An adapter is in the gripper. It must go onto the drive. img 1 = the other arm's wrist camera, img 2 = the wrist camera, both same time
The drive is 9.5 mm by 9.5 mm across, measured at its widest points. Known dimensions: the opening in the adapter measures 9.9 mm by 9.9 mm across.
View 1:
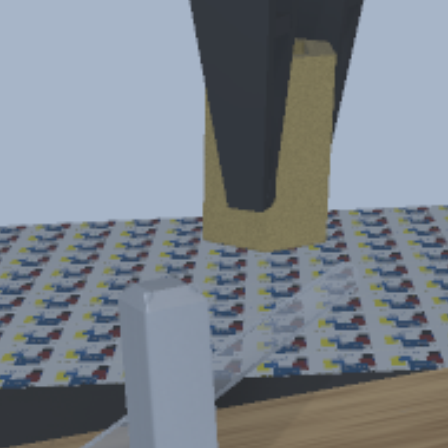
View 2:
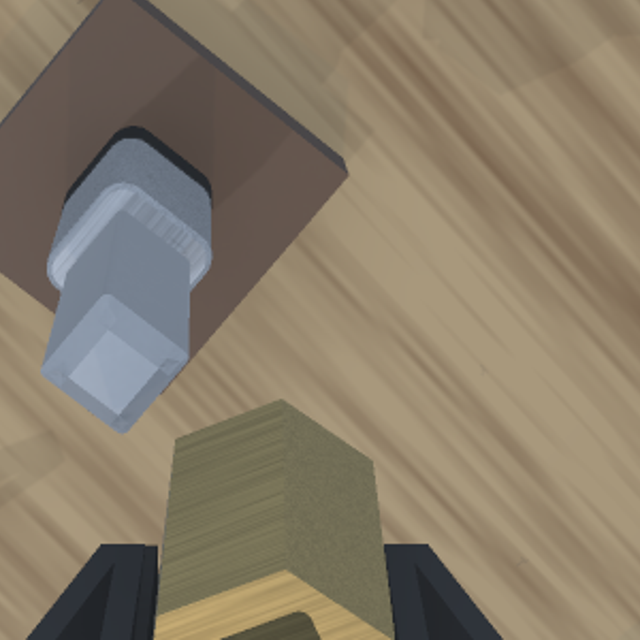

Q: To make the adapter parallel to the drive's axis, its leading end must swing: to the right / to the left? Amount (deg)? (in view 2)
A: left, 2°
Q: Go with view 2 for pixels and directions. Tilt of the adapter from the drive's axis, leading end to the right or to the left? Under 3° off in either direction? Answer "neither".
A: neither
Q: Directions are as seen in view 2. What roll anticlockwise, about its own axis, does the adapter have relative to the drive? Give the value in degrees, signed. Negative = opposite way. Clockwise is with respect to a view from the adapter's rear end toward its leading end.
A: -27
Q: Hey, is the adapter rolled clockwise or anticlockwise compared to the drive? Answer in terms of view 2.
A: clockwise
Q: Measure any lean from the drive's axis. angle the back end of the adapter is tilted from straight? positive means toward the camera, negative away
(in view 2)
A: -6°
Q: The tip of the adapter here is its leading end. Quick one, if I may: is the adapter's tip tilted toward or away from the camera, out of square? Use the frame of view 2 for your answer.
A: Toward
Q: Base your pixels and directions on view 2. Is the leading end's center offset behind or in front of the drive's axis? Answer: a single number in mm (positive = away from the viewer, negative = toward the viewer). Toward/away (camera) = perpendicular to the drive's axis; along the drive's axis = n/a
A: 9
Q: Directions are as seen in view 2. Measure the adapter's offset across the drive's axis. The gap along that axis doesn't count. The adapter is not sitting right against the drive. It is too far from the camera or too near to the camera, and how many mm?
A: Too far from the camera, by 9 mm.
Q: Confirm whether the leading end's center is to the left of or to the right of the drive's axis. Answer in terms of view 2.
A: right
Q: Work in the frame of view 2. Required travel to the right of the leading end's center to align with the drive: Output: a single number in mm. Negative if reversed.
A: -13
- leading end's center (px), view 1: [263, 231]
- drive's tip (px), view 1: [161, 283]
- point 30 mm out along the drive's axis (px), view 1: [144, 55]
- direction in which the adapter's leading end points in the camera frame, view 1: [-0.03, 0.93, 0.36]
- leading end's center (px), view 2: [267, 498]
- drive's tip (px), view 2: [113, 372]
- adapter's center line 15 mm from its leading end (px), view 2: [267, 601]
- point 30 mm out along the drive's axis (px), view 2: [91, 529]
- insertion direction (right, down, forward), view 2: [-0.04, -0.21, 0.98]
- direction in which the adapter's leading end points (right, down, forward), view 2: [0.00, -0.31, 0.95]
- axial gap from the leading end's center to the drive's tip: 4 mm
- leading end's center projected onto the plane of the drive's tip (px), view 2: [265, 476]
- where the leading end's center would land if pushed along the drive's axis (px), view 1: [264, 262]
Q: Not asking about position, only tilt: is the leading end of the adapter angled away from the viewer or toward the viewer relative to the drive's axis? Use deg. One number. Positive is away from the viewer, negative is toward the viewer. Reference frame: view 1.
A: 4
